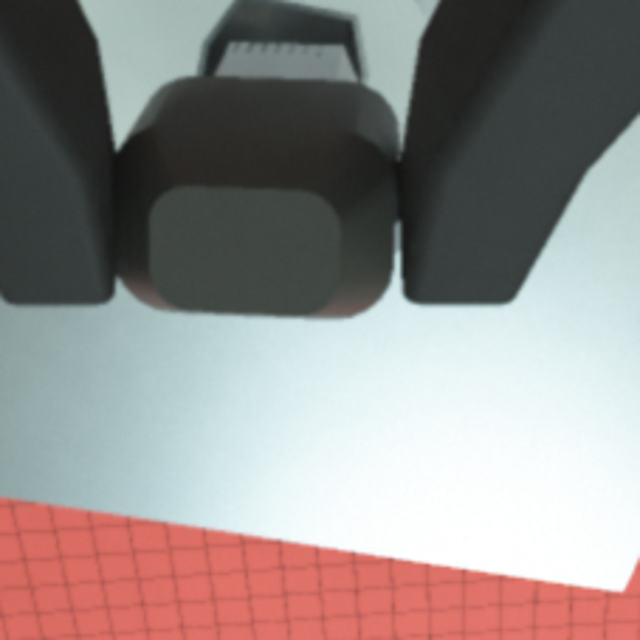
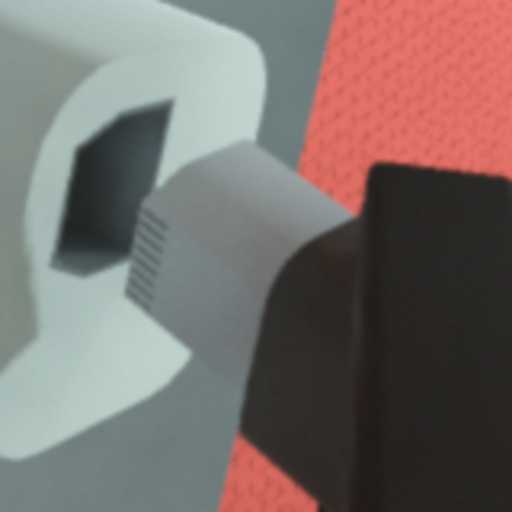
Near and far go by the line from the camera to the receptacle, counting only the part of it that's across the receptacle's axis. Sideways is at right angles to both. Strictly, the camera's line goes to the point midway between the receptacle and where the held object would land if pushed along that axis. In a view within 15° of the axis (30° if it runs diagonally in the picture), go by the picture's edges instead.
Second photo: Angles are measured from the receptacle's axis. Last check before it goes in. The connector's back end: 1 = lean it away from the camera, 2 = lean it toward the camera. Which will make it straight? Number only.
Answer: 1

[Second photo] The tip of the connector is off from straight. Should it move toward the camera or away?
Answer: toward

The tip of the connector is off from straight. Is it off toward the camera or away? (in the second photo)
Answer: away

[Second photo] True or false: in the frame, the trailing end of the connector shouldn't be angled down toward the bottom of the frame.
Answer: True

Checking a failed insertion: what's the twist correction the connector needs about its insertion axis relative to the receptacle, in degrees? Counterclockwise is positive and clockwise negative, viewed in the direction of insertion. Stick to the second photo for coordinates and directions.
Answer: -12°
